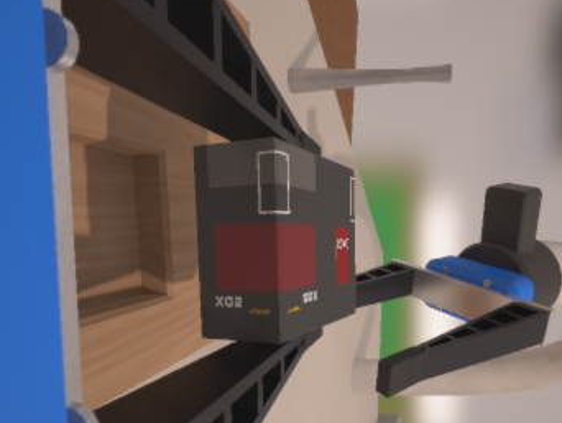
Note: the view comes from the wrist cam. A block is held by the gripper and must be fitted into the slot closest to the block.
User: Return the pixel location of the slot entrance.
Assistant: [120, 226]

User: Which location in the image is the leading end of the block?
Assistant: [251, 243]

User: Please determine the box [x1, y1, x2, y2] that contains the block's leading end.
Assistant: [193, 149, 292, 334]

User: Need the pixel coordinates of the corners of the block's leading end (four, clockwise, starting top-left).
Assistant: [193, 149], [288, 176], [292, 309], [201, 334]

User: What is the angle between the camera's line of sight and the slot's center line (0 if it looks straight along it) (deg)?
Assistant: 53.7 deg

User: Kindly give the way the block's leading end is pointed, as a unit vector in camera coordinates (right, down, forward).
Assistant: [-0.94, -0.02, 0.35]

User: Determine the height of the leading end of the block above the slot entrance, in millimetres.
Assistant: 44.0 mm

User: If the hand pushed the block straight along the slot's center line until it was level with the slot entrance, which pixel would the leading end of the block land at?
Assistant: [135, 243]

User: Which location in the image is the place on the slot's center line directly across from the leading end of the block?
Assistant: [242, 226]

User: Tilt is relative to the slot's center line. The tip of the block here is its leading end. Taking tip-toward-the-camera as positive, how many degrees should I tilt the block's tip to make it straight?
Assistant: 12.8 degrees

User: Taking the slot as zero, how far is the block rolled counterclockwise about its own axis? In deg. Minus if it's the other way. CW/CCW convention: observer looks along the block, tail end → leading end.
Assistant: -2.7

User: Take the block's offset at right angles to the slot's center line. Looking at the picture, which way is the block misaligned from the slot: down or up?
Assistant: Down

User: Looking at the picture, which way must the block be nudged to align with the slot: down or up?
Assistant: Up

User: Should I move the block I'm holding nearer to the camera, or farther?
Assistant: I should move it nearer.

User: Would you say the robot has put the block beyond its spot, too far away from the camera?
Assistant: Yes
